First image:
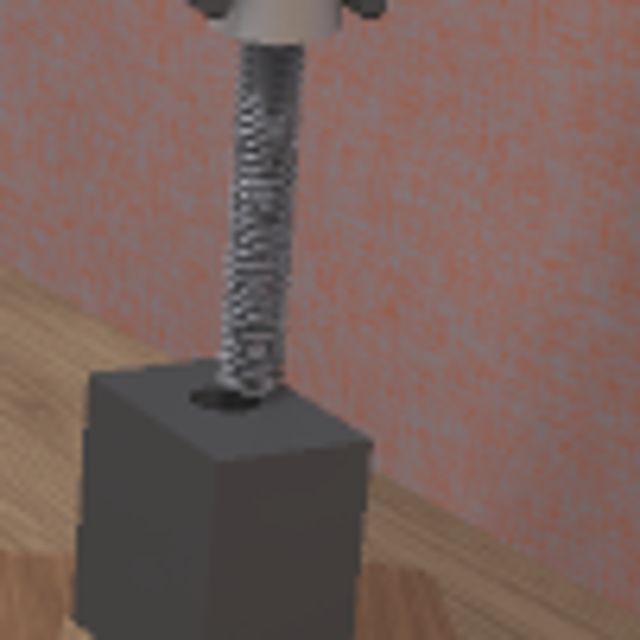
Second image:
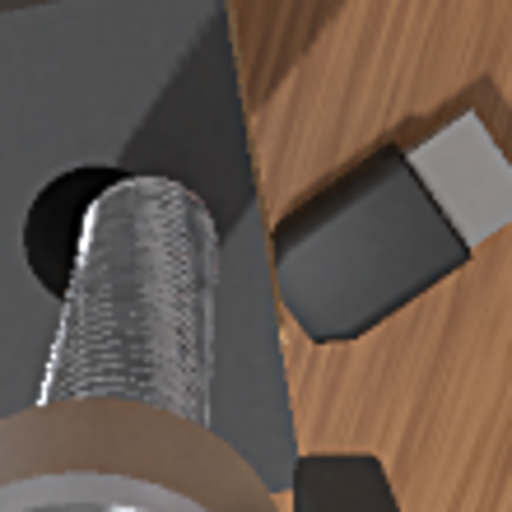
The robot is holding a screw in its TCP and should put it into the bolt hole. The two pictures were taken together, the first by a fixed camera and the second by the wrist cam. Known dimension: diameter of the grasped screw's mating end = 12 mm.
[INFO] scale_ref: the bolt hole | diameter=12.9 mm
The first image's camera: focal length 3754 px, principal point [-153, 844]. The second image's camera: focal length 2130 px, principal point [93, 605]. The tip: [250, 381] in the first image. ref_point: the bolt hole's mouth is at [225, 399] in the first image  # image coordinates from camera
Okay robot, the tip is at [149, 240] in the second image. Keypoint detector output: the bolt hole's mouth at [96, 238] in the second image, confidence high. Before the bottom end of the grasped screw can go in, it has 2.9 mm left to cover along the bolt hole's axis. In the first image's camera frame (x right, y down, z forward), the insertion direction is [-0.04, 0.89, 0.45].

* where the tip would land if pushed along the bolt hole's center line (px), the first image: [249, 397]
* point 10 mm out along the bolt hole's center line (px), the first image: [229, 345]

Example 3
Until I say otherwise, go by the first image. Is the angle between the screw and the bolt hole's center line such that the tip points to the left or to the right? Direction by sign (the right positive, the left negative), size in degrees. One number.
1.2

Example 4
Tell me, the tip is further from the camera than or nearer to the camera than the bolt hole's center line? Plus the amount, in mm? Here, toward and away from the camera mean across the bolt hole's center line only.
2.2 mm further

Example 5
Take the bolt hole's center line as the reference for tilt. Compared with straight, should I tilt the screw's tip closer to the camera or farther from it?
Closer to the camera.

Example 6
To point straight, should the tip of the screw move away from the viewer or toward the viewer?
toward
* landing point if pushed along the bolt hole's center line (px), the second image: [149, 232]
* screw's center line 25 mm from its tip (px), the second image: [135, 340]
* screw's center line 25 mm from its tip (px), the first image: [259, 248]
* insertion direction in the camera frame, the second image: [0.02, -0.40, 0.91]

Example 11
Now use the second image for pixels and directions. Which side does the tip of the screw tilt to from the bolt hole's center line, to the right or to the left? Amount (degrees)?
2.5° right

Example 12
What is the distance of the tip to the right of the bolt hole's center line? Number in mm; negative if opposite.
4.7

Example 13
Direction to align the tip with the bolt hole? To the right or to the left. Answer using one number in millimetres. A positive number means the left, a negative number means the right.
4.7
